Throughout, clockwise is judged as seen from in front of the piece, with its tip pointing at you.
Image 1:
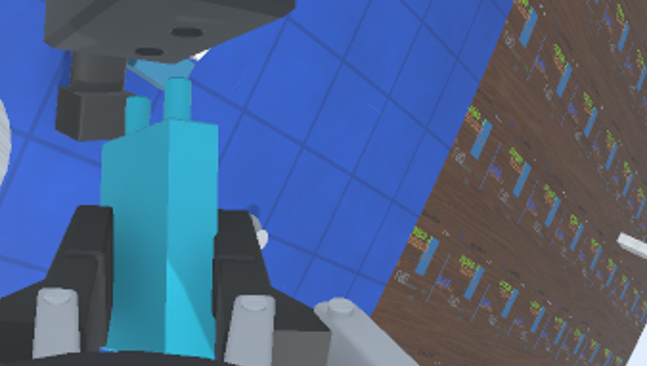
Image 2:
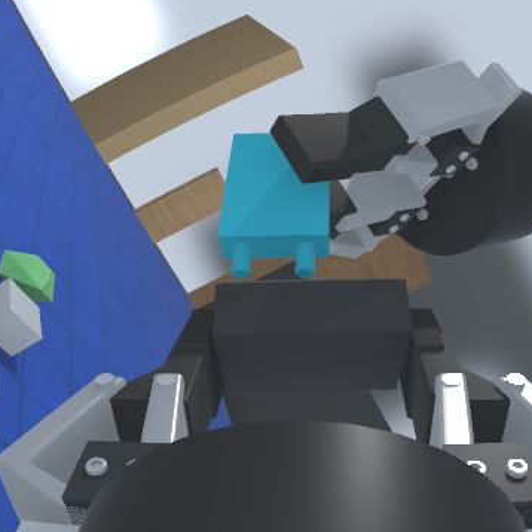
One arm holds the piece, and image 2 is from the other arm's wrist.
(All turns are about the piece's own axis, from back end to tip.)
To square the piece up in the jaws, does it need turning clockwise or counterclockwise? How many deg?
29.3 deg clockwise

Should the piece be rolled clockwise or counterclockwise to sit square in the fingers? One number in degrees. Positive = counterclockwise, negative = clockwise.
-29.3

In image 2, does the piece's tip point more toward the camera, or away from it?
Toward
